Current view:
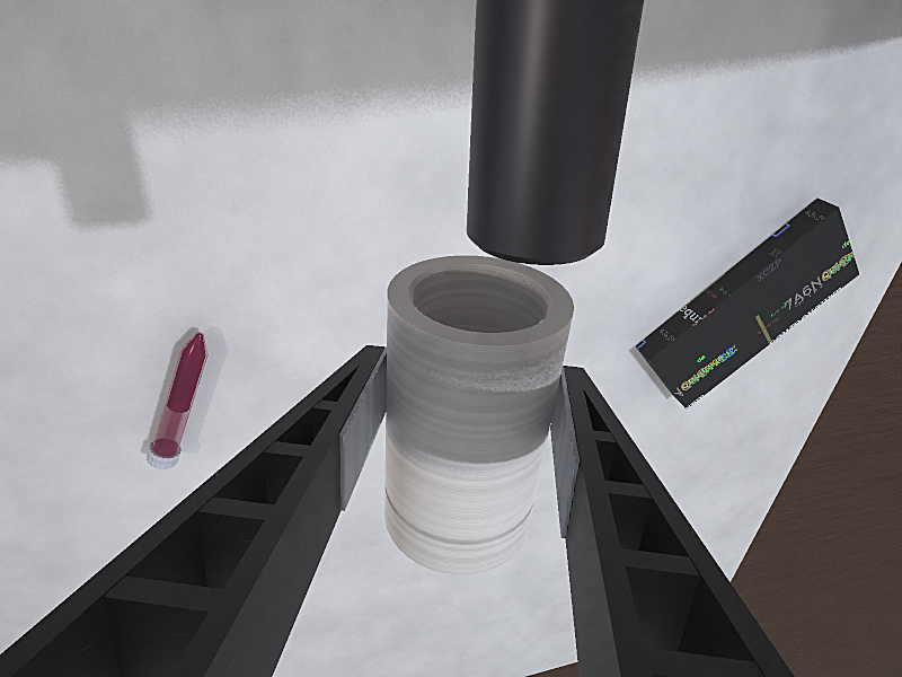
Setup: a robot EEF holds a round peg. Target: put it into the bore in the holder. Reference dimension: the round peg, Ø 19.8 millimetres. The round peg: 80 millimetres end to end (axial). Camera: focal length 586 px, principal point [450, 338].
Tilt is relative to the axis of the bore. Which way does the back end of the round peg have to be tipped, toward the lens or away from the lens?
Toward the lens

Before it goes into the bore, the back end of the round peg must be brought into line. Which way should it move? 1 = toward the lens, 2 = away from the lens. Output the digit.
1

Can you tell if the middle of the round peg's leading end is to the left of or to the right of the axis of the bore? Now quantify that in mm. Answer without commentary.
right, 6.9 mm

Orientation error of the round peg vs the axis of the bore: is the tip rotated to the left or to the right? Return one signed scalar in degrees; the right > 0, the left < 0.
3

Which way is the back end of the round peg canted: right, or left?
It's canted left.
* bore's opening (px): [480, 294]
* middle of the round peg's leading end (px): [533, 243]
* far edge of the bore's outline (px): [486, 266]
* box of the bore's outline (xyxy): [412, 265, 548, 330]
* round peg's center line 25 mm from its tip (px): [553, 52]
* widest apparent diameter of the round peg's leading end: 119 px
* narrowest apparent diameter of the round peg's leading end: 39 px
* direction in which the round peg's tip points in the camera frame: [-0.03, 0.87, 0.48]
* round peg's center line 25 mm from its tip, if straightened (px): [563, 53]
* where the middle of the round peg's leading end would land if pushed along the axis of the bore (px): [525, 300]
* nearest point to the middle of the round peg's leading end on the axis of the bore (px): [486, 237]
